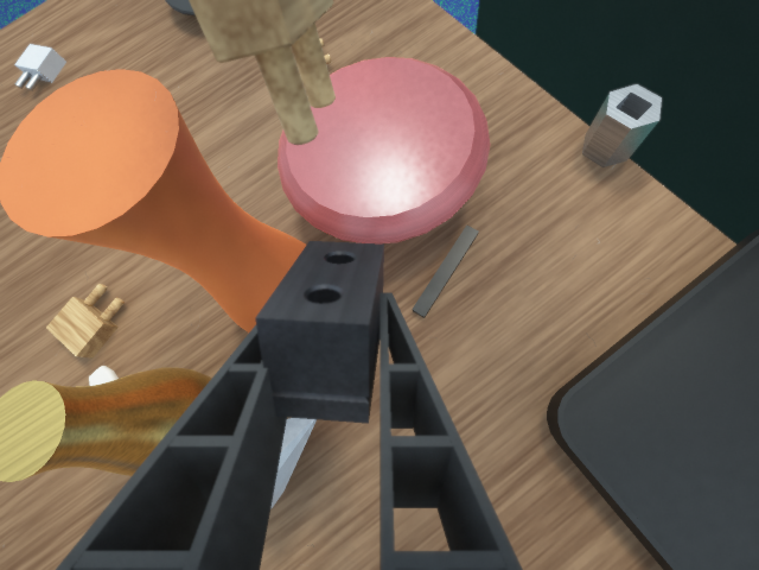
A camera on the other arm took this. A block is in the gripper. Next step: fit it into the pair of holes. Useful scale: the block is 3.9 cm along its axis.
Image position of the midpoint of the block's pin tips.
(314, 120)

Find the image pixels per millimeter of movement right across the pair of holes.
4.8

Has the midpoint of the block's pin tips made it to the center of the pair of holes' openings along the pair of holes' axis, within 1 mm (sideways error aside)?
No

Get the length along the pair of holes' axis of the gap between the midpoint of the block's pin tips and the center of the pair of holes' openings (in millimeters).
28.7 mm

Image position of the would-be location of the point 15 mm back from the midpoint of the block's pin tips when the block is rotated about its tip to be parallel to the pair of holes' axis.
(309, 26)

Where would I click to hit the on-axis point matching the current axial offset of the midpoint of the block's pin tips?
(325, 123)

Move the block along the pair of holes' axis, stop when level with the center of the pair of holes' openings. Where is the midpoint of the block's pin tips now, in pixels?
(322, 257)

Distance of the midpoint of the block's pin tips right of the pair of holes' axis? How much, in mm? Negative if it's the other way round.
-2.0

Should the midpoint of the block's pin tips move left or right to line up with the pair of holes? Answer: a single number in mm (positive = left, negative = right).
-2.0

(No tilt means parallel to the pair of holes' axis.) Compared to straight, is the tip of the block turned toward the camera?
No

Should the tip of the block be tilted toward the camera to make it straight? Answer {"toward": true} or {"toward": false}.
{"toward": true}

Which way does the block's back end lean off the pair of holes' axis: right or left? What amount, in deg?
Left, 15°

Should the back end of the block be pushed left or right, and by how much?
Right, 15°

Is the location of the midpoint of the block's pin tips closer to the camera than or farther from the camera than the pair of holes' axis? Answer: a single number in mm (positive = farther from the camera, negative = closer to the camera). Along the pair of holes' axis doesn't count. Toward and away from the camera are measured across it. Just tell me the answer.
+8.9

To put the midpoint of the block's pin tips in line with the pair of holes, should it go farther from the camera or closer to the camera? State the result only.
Closer

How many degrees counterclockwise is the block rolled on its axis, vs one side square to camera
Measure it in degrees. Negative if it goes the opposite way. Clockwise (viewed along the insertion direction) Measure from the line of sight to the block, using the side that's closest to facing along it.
-19

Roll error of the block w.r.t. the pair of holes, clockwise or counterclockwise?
Clockwise

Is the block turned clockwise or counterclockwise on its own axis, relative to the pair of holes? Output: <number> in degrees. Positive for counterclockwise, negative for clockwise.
-2
